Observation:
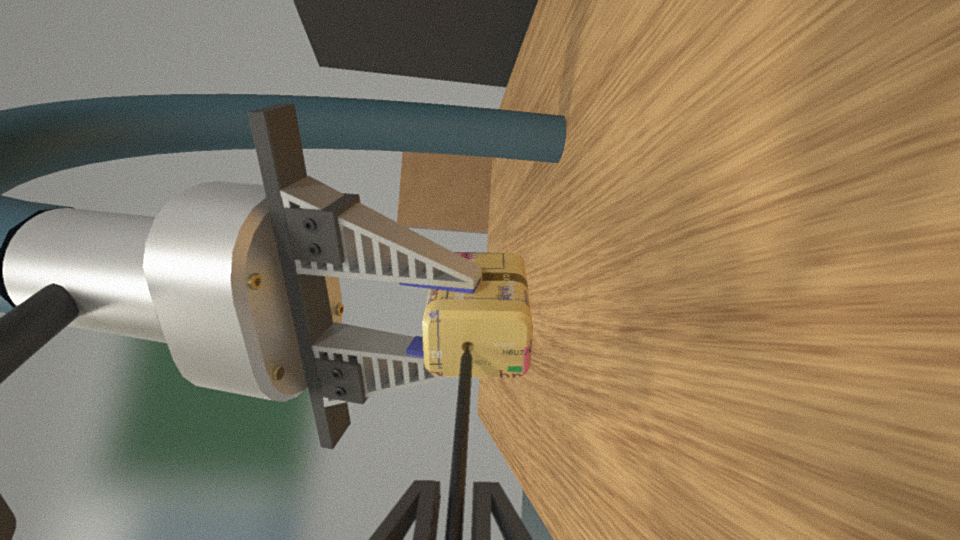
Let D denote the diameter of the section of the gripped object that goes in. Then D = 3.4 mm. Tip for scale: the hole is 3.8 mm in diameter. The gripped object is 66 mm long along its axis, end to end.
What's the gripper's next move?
It's lined up and straight, so push it straight in.
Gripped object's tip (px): (467, 347)
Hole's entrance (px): (467, 346)
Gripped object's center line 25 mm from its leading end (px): (463, 408)
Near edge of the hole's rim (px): (468, 341)
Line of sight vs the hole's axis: 36°
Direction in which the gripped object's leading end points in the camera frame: [0.02, -0.47, 0.88]
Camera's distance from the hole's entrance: 15.0 cm
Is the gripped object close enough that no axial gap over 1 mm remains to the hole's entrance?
Yes
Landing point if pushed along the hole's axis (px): (467, 347)
